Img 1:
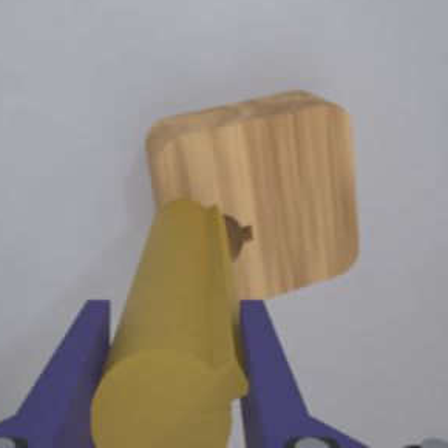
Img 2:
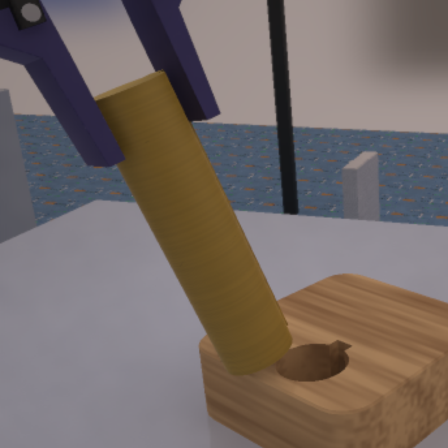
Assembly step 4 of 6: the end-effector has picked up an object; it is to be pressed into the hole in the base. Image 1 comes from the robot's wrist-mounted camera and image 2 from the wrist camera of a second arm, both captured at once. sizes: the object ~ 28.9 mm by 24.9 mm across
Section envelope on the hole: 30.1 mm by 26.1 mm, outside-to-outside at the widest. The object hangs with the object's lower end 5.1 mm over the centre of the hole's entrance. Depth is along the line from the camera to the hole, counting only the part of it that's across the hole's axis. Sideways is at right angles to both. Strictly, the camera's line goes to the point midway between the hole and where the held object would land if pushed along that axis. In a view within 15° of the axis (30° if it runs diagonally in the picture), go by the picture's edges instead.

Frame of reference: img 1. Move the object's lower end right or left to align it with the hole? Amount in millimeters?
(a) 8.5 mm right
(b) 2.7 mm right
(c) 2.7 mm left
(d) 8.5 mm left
a
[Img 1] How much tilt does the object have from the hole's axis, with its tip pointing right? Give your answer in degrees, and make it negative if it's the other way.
9
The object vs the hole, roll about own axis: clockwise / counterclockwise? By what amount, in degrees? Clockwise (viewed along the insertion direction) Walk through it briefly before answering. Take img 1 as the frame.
Across its tip, its midline runs from (150, 247) to (215, 212)
Matched to the hole, that would run from (146, 236) to (219, 223)
So it's rolled about 19° counterclockwise
Answer: Counterclockwise, 19°
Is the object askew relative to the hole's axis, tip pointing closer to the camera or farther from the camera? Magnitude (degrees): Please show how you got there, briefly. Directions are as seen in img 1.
Tip at (183, 230)
50 mm back along its center line: (176, 289)
If it were straight, that would be at (223, 315)
The difference has a component of 40.5 px closer to the camera
At about 2.95 px/mm, that's 40.5 / 2.95 = 13.7 mm
Its back end leans asin(13.7 / 50) = 16° that way, so its tip points farther from the camera
Answer: Farther, 16°
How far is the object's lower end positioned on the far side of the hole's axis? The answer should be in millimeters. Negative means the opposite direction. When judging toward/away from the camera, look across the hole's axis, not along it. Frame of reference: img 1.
-15.9
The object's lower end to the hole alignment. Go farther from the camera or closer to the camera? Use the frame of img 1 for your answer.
Farther
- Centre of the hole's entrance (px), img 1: (214, 243)
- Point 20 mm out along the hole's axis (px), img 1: (230, 271)
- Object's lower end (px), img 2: (259, 352)
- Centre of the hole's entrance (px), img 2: (312, 361)
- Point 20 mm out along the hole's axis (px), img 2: (308, 311)
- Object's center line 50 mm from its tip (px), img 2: (196, 228)
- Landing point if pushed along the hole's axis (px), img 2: (260, 365)
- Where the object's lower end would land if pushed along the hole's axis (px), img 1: (180, 223)
